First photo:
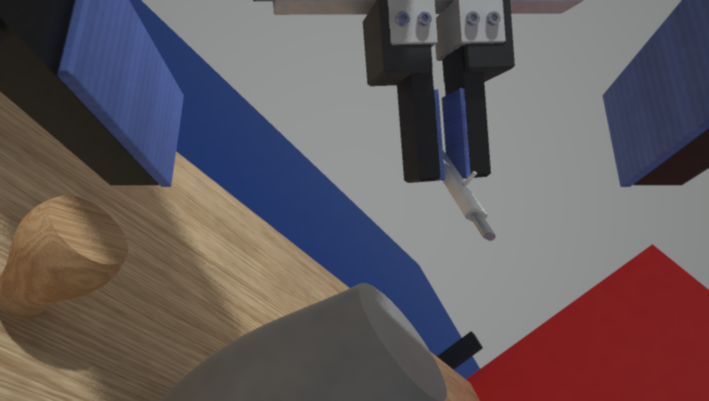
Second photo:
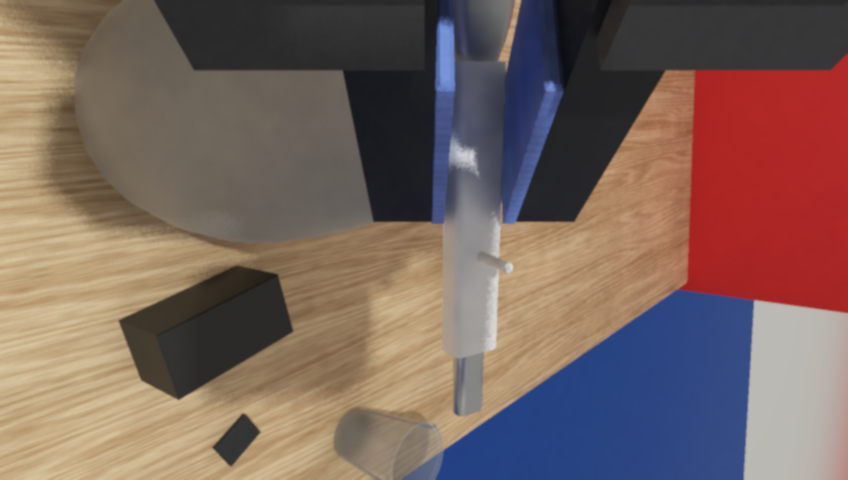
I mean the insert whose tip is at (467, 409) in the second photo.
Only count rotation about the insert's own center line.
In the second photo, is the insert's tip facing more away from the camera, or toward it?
away
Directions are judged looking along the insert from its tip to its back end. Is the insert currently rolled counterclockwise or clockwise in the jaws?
clockwise
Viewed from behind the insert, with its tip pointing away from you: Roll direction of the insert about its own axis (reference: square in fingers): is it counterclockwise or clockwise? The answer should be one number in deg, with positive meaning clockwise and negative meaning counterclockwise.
-31
